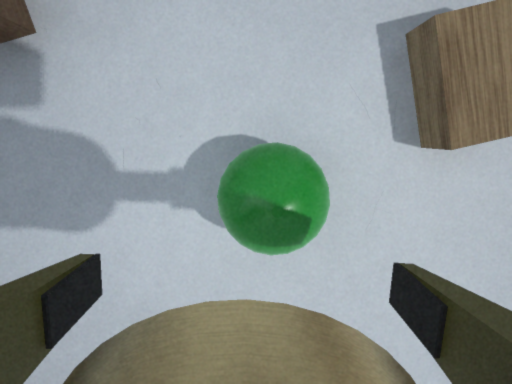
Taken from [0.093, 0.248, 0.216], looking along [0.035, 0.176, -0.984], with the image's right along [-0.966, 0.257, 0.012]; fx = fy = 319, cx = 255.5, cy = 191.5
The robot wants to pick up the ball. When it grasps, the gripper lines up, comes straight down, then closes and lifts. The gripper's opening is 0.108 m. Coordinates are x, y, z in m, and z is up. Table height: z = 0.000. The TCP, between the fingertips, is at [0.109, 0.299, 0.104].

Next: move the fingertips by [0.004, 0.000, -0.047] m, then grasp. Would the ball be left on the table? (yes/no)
yes
